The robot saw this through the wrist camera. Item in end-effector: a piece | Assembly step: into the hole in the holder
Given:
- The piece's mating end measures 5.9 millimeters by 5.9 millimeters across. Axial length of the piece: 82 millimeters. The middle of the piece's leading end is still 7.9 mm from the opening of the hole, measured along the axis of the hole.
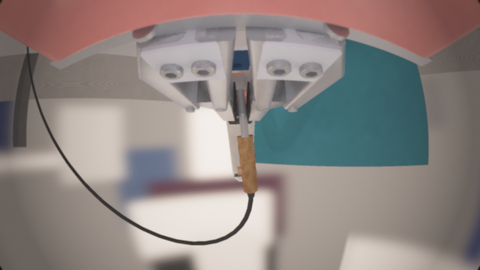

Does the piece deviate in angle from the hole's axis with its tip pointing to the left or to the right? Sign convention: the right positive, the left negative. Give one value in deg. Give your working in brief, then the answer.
Tip at (238, 82)
50 mm back along its center line: (246, 150)
If it were straight, that would be at (241, 152)
The difference has a component of 5.1 px to the right
At about 1.41 px/mm, that's 5.1 / 1.41 = 3.6 mm
Its tail end leans asin(3.6 / 50) = 4° that way, so its tip points to the left
Answer: -4

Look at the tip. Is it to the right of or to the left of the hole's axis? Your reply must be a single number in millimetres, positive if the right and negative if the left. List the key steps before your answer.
Tip at (238, 82), hole at (237, 65)
Gap along the axis ≈ 7.9 mm
Pushed straight in, it lands at (238, 72)
Its miss has a component of 1.0 px to the right
Scale that way ≈ 1.43 px/mm
Offset = 1.0 / 1.43 = 0.7 mm
Answer: +0.7

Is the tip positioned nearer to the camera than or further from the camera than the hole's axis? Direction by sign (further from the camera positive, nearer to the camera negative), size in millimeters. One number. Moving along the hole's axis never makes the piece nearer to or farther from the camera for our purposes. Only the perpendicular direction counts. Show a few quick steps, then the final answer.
Tip at (238, 82), hole at (237, 65)
Gap along the axis ≈ 7.9 mm
Pushed straight in, it lands at (238, 72)
Its miss has a component of 6.7 px further from the camera
Scale that way ≈ 0.57 px/mm
Offset = 6.7 / 0.57 = 11.8 mm
Answer: +11.8

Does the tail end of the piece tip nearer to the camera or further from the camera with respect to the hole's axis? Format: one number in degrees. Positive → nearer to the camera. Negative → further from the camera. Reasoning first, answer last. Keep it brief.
If it were straight, the piece would be seen about 70° from end-on
It's seen about 79° from end-on
Its tail end leans 79 - 70 = 9° further from the camera, so its tip points nearer to the camera
Answer: -9

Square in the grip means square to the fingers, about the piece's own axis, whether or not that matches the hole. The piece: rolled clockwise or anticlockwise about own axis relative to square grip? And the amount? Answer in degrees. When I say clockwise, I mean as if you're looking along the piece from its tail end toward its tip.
Unclear from this view: probably between 27° clockwise and 29° anticlockwise. A closer look or another angle would help.
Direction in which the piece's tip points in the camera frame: [-0.11, -0.99, -0.12]
